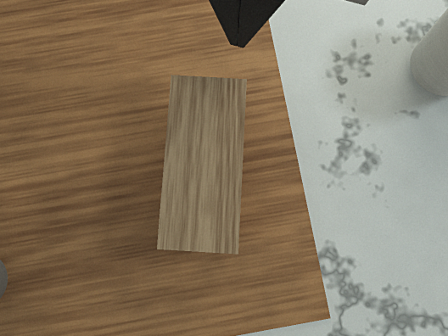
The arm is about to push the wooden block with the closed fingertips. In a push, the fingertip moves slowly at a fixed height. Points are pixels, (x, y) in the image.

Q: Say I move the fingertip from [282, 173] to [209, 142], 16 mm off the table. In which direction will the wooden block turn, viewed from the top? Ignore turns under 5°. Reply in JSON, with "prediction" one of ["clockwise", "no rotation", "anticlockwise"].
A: {"prediction": "anticlockwise"}
